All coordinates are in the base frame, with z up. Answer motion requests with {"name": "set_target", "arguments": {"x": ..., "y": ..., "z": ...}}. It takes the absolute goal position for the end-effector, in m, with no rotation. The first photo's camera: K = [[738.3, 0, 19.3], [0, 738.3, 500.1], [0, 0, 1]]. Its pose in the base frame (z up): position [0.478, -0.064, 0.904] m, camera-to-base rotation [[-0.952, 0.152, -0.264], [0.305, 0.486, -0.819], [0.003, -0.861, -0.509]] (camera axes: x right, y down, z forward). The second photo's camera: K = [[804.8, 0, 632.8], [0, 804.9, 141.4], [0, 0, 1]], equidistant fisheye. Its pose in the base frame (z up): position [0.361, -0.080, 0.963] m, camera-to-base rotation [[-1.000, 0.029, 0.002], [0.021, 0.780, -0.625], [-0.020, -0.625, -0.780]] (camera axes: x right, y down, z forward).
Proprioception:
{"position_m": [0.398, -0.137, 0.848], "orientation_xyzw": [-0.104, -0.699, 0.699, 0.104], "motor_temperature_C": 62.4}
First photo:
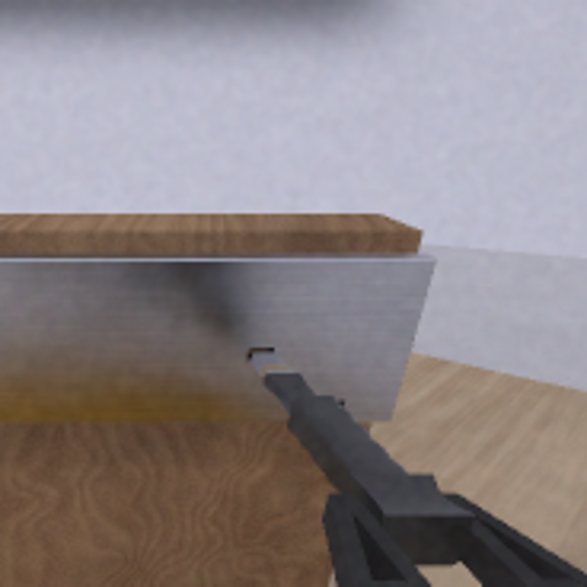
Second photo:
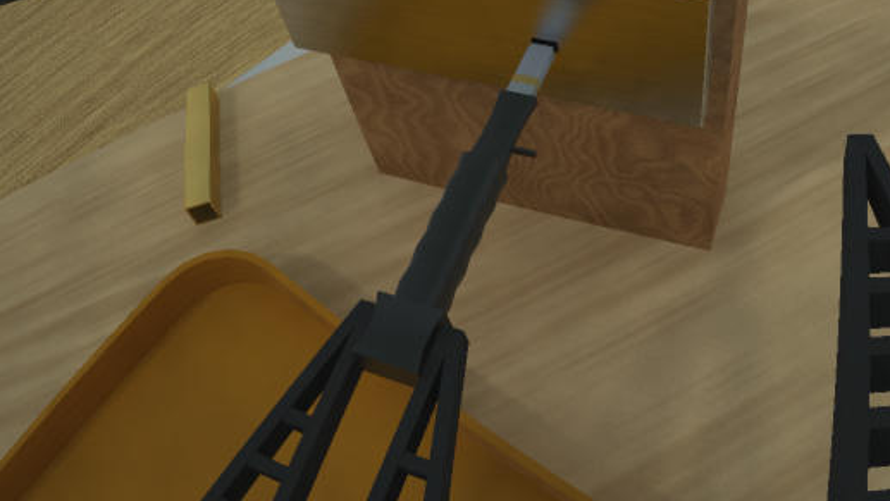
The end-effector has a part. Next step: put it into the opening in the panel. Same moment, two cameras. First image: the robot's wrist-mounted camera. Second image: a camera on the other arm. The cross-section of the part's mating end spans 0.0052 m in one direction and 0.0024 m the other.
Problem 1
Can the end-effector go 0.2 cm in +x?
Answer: {"name": "set_target", "arguments": {"x": 0.400, "y": -0.137, "z": 0.848}}
